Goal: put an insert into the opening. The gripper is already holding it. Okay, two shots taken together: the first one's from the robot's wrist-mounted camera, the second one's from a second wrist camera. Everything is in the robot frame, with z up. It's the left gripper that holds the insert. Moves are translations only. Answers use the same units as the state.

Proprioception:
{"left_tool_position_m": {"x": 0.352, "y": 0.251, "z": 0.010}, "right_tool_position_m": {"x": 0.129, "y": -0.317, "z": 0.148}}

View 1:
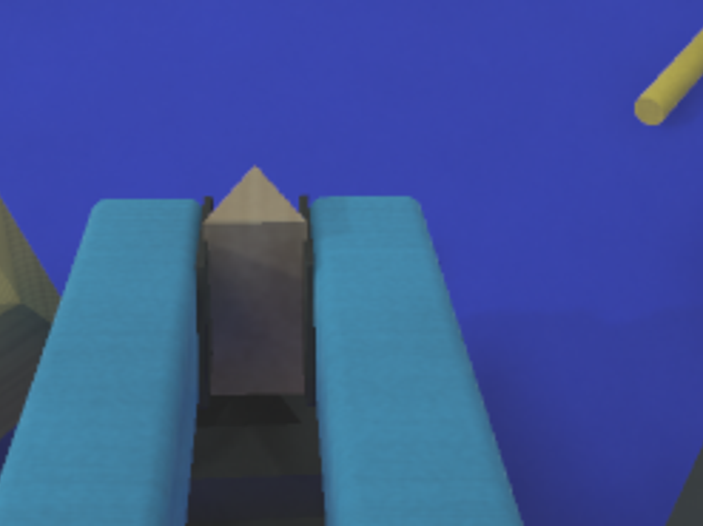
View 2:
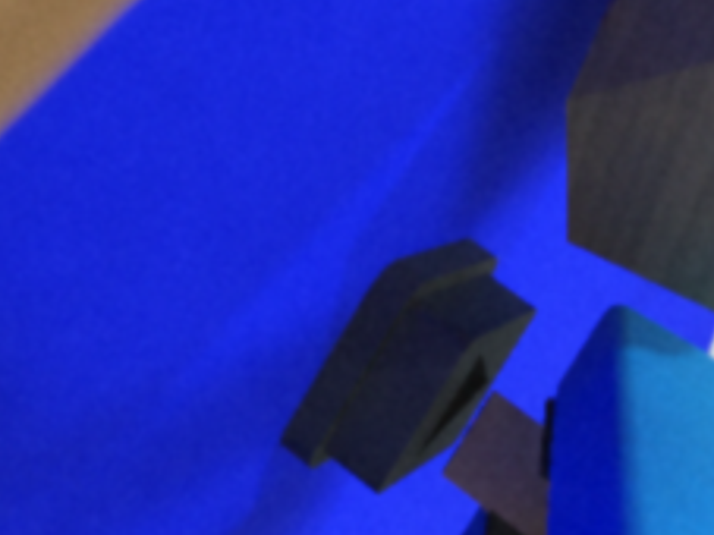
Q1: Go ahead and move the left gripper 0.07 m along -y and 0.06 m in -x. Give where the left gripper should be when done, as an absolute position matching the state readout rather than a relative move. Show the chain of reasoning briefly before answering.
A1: Now at {"x": 0.352, "y": 0.251, "z": 0.010}
Move by {"x": -0.060, "y": -0.070, "z": 0.000}
x: 0.352 - 0.060 = 0.292
y: 0.251 - 0.070 = 0.181
z: 0.010 + 0.000 = 0.010
Answer: {"x": 0.292, "y": 0.181, "z": 0.010}
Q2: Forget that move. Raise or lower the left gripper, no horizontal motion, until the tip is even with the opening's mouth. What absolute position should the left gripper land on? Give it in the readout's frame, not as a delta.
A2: {"x": 0.352, "y": 0.251, "z": 0.007}
